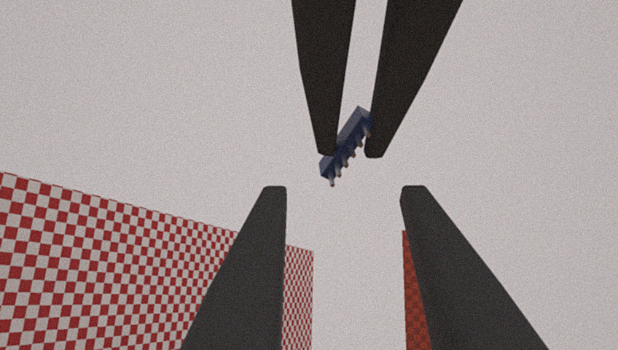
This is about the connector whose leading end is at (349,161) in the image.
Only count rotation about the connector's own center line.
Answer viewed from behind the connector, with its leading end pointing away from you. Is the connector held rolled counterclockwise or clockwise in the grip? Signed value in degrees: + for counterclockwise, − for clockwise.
26
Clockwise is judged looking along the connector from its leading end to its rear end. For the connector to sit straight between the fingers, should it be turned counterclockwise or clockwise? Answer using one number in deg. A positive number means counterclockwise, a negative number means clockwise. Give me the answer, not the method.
26
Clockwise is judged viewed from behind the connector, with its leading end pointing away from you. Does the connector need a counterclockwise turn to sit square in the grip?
no
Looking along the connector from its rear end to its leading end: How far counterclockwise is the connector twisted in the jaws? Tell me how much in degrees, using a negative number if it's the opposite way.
26
